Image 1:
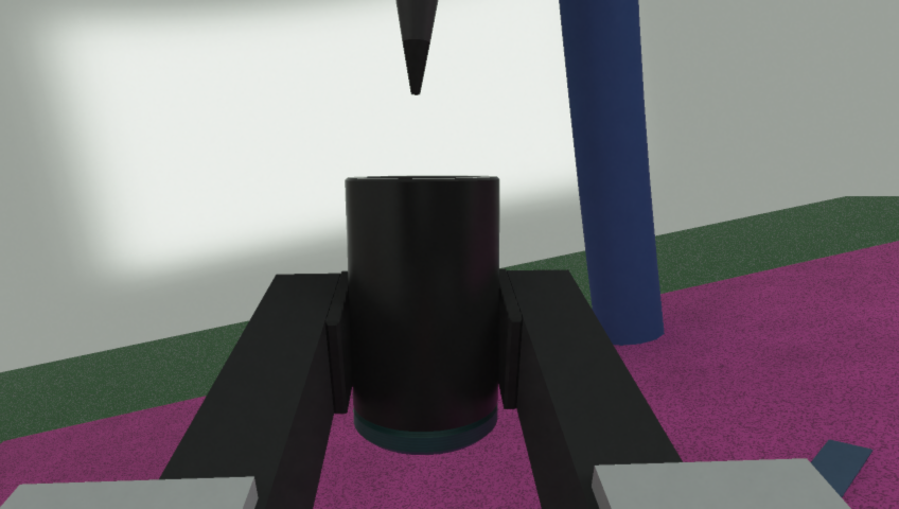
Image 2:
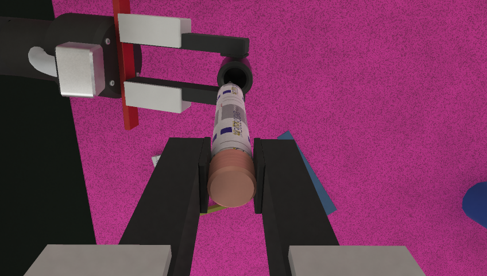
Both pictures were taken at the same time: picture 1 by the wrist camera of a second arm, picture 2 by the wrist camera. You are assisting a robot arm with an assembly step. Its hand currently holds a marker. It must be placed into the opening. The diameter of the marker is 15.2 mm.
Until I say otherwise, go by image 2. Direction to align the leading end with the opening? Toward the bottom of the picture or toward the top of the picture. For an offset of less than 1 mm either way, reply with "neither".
Down

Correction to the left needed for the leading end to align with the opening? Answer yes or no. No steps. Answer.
No

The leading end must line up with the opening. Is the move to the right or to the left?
Right

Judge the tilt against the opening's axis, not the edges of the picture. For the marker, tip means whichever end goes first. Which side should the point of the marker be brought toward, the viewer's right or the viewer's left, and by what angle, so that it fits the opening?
The viewer's right, 2°
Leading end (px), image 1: [415, 94]
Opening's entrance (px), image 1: [422, 176]
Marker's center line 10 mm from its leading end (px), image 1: [416, 30]
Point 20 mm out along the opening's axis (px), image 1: [421, 56]
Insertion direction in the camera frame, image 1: [0.01, 0.99, 0.17]
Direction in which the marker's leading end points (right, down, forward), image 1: [-0.02, 0.99, 0.13]
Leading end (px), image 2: [230, 82]
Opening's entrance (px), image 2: [235, 79]
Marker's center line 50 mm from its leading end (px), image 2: [230, 105]
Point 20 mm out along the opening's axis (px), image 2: [234, 86]
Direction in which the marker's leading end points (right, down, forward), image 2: [-0.05, -0.42, 0.90]
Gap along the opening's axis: 13.5 mm
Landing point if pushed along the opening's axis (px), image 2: [230, 78]
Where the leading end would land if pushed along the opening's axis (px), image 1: [416, 177]
